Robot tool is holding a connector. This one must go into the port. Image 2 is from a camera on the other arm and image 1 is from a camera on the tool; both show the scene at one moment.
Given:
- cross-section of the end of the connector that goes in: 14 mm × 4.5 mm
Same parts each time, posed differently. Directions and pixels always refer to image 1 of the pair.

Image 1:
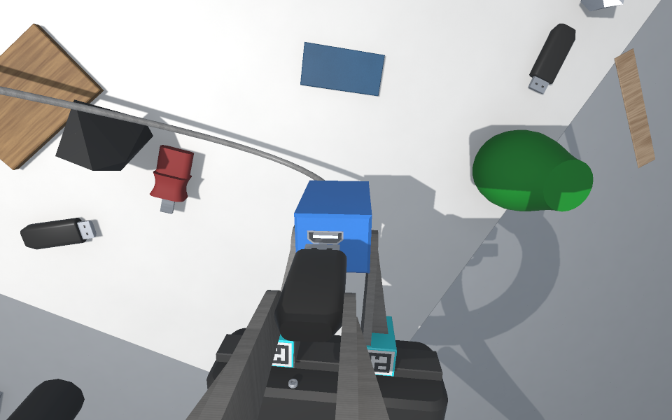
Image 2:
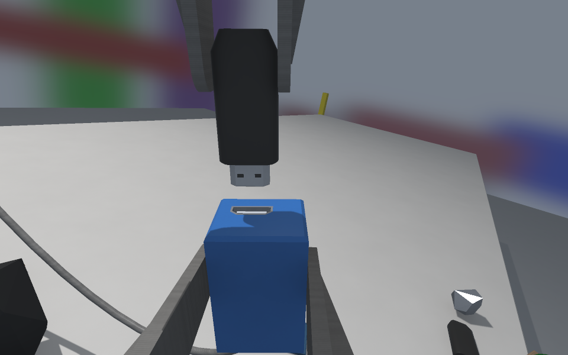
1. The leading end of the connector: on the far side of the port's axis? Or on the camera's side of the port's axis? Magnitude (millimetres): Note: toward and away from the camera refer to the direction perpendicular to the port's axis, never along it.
0 mm

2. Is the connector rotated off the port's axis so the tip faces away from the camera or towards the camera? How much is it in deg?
0 deg

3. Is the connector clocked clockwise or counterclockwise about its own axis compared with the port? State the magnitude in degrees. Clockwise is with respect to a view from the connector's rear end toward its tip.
0 deg

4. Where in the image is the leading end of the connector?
(322, 248)

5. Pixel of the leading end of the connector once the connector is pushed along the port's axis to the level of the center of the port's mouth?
(325, 237)

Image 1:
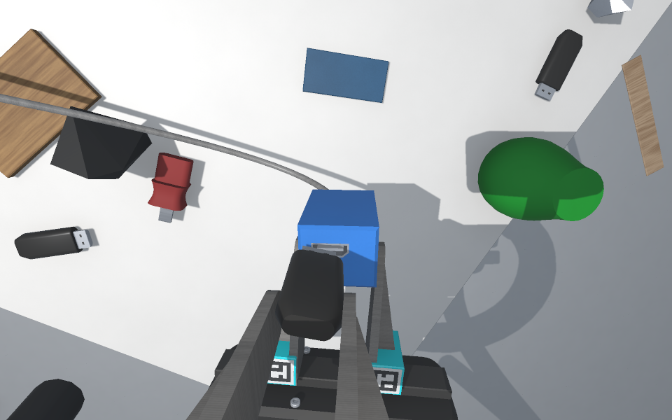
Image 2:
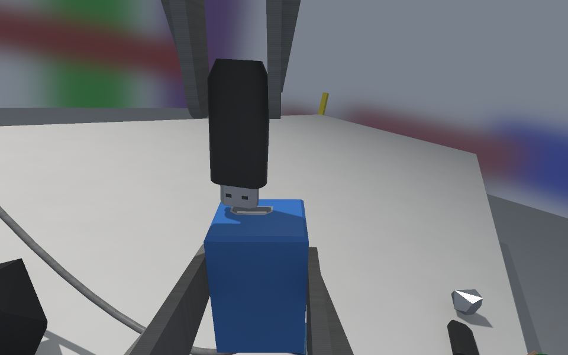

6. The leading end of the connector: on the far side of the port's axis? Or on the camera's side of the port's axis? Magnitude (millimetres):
1 mm to the far side

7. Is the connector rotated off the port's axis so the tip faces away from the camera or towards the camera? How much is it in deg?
3 deg away

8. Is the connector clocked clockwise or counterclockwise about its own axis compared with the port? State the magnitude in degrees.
12 deg clockwise

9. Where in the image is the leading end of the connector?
(318, 253)

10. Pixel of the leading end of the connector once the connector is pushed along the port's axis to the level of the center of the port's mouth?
(319, 250)

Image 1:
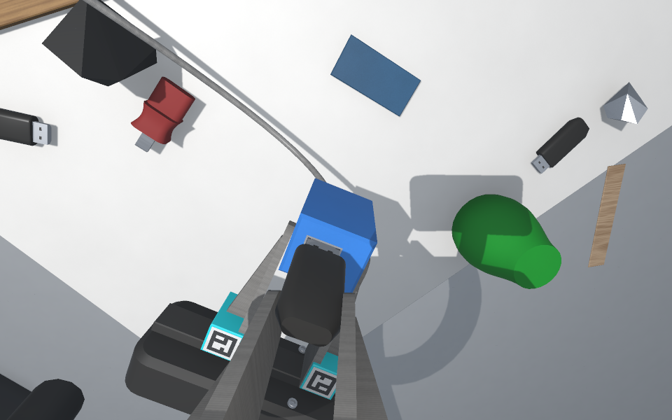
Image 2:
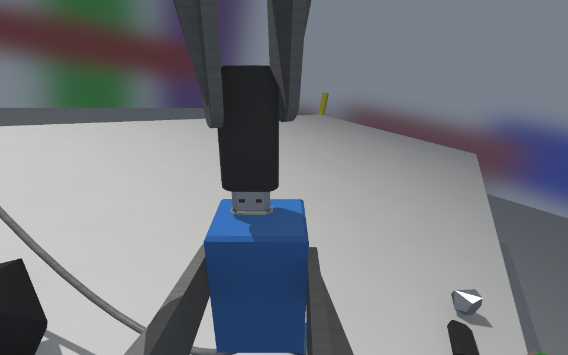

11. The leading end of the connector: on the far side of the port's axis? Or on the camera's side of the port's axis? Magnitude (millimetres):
0 mm

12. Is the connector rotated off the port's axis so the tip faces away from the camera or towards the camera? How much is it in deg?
0 deg

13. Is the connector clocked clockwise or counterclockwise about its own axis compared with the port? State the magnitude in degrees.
0 deg

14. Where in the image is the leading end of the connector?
(322, 248)

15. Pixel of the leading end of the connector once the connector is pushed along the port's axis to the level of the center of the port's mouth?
(322, 247)

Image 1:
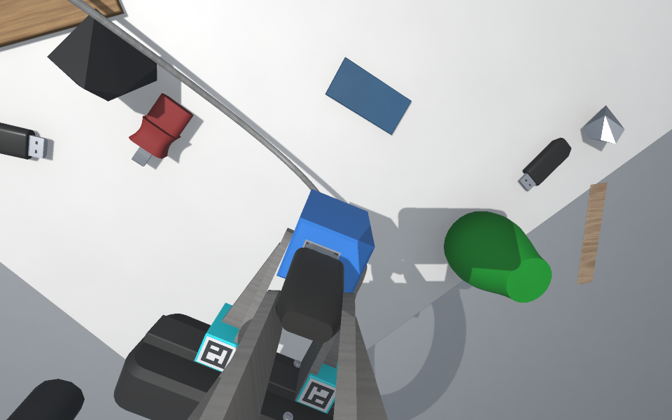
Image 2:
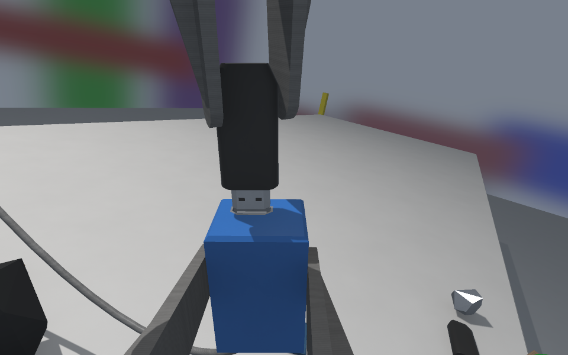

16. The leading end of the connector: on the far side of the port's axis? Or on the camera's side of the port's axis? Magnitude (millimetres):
0 mm

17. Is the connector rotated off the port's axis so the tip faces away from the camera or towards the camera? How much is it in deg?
0 deg

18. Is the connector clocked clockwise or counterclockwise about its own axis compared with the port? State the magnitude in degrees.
0 deg

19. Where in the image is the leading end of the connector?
(320, 254)

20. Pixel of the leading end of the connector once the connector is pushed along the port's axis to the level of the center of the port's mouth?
(320, 252)

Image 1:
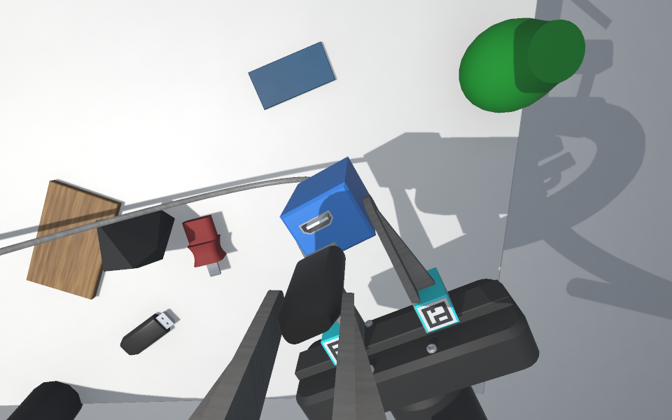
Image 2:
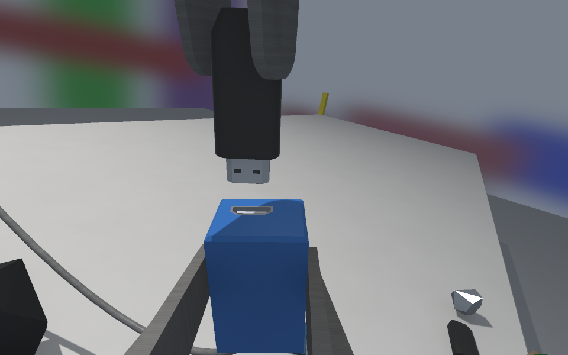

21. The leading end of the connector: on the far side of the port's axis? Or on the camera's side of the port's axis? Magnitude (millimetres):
5 mm to the far side

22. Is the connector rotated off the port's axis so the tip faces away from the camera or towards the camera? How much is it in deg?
3 deg away

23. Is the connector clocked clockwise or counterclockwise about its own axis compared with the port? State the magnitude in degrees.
1 deg clockwise

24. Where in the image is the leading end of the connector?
(322, 252)

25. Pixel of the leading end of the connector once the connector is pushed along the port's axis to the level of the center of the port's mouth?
(325, 237)
